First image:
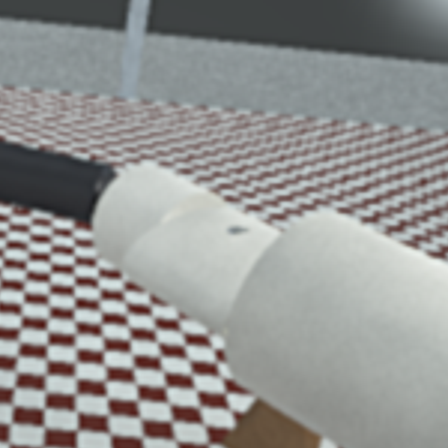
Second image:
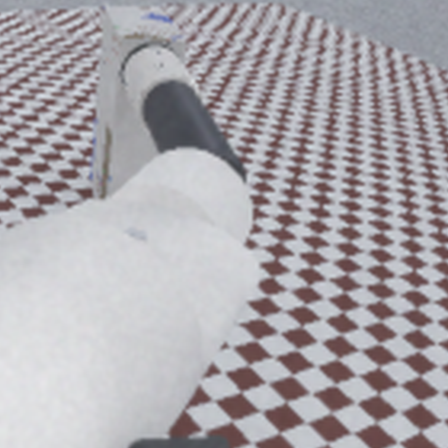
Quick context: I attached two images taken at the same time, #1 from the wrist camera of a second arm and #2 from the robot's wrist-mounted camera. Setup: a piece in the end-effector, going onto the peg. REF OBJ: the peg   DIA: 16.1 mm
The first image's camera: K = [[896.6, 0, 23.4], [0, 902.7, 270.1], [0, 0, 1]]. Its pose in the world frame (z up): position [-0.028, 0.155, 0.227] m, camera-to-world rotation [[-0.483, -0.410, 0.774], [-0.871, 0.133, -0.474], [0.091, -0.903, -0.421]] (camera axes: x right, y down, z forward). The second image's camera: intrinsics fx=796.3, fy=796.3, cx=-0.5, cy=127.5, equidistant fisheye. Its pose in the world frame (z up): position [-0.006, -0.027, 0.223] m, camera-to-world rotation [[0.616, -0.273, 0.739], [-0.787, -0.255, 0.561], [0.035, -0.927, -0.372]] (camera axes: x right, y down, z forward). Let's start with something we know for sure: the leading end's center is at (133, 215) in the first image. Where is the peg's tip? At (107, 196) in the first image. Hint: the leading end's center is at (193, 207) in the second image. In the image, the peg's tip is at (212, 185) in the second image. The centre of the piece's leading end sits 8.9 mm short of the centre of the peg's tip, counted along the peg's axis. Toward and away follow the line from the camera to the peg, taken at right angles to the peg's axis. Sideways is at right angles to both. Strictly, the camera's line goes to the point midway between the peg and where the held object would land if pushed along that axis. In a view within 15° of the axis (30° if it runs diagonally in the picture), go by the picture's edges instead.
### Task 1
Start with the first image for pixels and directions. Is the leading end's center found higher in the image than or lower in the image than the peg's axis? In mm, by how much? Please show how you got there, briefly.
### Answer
Leading end at (133, 215), peg at (107, 196)
Gap along the axis ≈ 8.9 mm
Pushed straight on, it lands at (98, 207)
Its miss has a component of 12.8 px down in the image
Scale that way ≈ 4.07 px/mm
Offset = 12.8 / 4.07 = 3.1 mm
Answer: lower, 3.1 mm

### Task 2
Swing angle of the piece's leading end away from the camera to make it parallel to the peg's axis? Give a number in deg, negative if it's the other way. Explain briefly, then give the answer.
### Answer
If it were straight, the piece would be seen about 77° from end-on
It's seen about 48° from end-on
Its tail end leans 77 - 48 = 29° toward the camera, so its leading end points away from the camera
Answer: -29

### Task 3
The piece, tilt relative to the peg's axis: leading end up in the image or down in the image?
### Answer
up

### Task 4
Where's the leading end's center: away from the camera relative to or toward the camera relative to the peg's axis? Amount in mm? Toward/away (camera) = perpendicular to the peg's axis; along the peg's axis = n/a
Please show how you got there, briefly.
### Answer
The first image: leading end at (133, 215), peg at (107, 196)
The second image: leading end at (193, 207), peg at (212, 185)
Let g be the gap along the axis, d the offset away from the first image's camera, and s the offset downward in the first image
s ≈ 3.2 mm
In the first image it looks 7.2 mm out along the axis: 0.97 g + 0.26 d = 7.2
In the second image it looks -5.8 mm across the axis (right is positive): 0.59 d - 0.81 s = -5.8
Solving: g = 8.9 mm, d = -5.4 mm
Answer: toward, 5.4 mm

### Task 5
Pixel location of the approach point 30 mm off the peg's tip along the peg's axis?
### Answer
(225, 223)

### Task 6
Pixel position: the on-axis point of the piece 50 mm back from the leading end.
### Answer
(294, 303)

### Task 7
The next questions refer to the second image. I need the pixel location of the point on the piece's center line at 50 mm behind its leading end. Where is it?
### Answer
(83, 330)

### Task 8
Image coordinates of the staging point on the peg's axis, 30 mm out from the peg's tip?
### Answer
(249, 255)

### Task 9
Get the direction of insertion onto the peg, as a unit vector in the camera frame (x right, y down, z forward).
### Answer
[0.01, -0.37, 0.93]

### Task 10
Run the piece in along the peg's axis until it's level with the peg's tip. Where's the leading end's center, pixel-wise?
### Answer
(184, 188)
